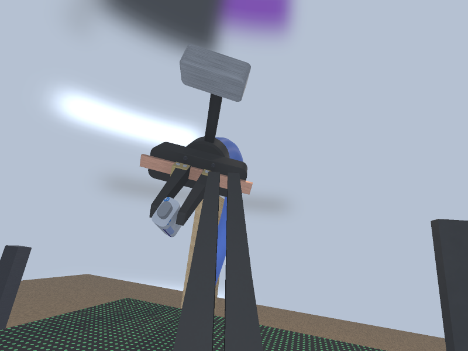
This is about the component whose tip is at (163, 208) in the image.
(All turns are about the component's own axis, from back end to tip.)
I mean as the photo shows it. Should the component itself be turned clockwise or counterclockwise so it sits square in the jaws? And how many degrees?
counterclockwise, 15°

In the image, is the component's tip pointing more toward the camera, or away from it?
toward

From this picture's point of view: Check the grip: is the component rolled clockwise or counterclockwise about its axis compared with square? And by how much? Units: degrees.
clockwise, 15°
